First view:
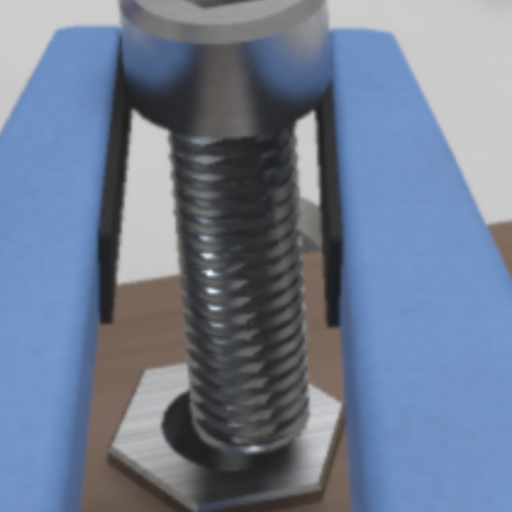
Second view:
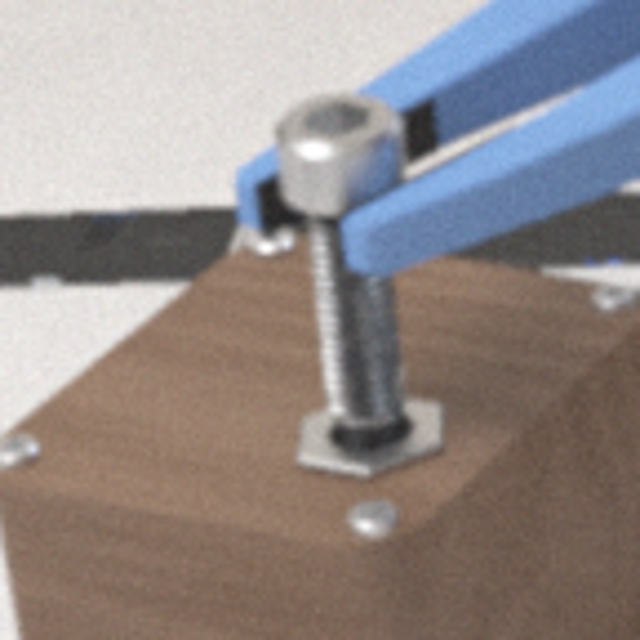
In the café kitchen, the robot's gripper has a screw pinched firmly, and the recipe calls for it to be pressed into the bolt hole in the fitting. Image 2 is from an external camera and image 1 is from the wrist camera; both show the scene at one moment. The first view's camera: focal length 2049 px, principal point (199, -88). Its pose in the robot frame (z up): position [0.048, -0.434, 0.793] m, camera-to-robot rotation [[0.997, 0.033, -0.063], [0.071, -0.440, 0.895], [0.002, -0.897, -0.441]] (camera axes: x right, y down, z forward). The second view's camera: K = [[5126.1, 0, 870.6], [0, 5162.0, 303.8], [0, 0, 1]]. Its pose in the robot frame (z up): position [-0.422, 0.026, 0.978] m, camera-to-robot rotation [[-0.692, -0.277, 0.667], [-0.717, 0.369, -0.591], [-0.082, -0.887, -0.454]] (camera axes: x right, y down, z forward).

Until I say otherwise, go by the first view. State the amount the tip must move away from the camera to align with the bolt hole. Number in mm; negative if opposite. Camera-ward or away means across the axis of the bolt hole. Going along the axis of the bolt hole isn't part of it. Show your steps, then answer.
The first view: tip at (251, 417), bolt hole at (228, 424)
The second view: tip at (367, 407), bolt hole at (370, 430)
Let g be the gap along the axis, d the offset away from the first view's camera, and s the offset to the right in the first view
s ≈ 1.9 mm
In the first view it looks 0.6 mm out along the axis: 0.76 g + 0.65 d = 0.6
In the second view it looks 2.9 mm out along the axis: 0.89 g - 0.28 d + 0.37 s = 2.9
Solving: g = 2.0 mm, d = -1.4 mm
Answer: 1.4
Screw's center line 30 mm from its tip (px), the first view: (230, 102)
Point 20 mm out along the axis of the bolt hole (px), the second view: (350, 286)
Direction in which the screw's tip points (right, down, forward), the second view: [0.04, 0.86, 0.50]
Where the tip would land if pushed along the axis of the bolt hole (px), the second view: (369, 421)
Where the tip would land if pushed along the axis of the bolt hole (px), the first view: (250, 436)
